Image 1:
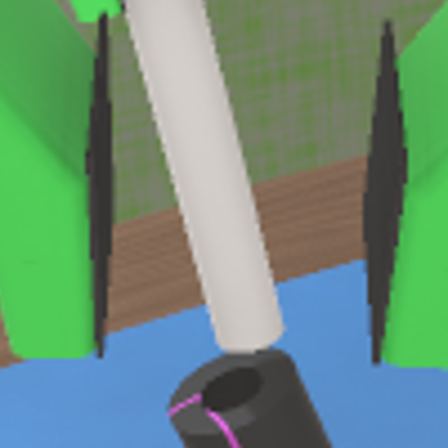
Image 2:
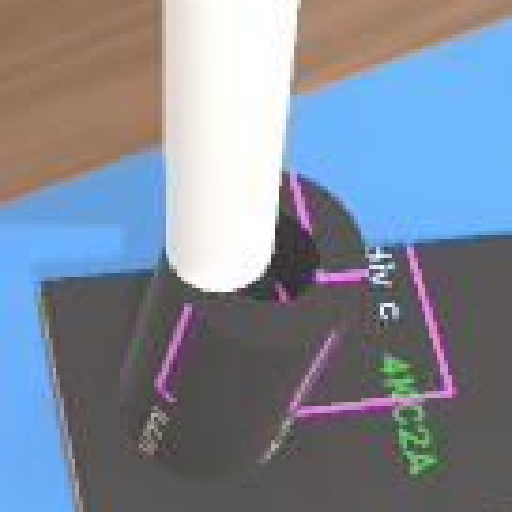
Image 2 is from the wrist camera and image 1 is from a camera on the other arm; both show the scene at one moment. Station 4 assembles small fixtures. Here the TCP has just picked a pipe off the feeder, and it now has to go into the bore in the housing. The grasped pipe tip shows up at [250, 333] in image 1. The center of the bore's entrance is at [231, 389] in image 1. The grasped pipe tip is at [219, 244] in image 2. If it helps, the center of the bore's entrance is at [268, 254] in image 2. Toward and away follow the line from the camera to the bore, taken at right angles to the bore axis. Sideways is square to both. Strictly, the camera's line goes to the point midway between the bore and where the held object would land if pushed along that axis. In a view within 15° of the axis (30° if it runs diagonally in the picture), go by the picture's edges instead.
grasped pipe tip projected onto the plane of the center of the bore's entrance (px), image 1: [264, 363]
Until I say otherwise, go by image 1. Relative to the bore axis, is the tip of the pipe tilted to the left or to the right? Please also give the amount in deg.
9° left
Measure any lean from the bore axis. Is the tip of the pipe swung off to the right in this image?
No.
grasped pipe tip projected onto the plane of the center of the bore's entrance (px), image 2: [207, 274]
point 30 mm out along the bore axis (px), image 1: [171, 270]
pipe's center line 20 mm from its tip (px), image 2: [223, 153]
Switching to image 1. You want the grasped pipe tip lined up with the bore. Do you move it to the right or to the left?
left
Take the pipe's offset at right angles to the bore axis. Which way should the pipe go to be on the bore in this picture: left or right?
left
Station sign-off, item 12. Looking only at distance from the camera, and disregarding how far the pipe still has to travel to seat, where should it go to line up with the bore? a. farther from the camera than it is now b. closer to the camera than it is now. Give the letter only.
b
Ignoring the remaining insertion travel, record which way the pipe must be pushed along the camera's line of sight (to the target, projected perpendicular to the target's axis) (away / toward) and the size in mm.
Toward, 3.4 mm
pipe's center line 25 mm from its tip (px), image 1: [222, 225]
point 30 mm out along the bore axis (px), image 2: [324, 127]
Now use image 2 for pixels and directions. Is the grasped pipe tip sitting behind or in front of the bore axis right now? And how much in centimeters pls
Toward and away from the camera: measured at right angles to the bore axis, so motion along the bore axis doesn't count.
0.63 cm in front
